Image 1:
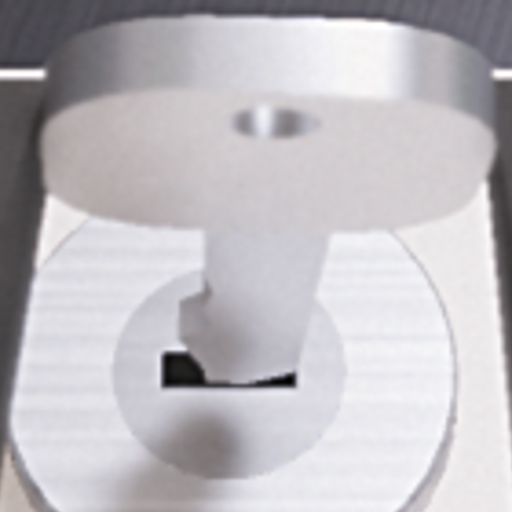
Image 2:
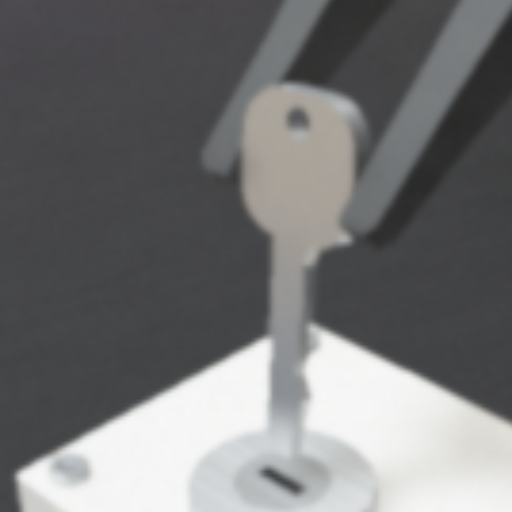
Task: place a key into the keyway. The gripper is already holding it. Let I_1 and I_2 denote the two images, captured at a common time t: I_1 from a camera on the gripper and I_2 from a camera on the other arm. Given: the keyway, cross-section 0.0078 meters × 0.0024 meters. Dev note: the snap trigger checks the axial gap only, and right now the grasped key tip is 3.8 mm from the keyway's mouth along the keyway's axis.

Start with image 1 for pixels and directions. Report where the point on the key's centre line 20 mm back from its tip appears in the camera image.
(244, 262)

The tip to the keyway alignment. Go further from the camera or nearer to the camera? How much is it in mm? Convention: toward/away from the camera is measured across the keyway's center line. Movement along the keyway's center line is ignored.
1.4 mm further

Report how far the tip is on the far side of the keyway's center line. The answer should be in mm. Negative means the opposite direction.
-1.4

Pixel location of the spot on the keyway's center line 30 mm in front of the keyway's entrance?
(211, 110)

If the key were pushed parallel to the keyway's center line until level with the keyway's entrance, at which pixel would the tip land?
(229, 392)

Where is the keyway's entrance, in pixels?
(229, 370)

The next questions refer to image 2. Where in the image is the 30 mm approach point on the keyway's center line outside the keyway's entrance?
(276, 287)

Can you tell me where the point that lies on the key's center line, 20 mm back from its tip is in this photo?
(296, 313)

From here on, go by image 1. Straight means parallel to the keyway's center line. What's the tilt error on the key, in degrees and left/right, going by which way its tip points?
3° left

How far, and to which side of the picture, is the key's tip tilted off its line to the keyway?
3° to the left

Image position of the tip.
(227, 364)

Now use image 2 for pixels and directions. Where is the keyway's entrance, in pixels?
(282, 481)

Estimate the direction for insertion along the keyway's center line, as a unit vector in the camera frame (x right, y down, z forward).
[0.04, 0.82, 0.56]

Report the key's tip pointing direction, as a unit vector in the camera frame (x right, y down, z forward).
[-0.04, 0.91, 0.41]

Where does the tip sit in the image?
(289, 453)

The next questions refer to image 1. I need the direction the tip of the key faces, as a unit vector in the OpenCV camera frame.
[-0.07, 0.34, 0.94]

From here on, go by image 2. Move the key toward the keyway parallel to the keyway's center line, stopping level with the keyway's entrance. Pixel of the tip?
(289, 476)

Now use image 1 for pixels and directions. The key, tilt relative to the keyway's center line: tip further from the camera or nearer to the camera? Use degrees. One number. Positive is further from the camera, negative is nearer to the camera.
10

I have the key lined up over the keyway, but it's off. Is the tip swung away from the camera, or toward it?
Away from the camera.

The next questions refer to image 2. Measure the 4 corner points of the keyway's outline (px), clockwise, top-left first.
(256, 473), (268, 465), (309, 489), (296, 497)
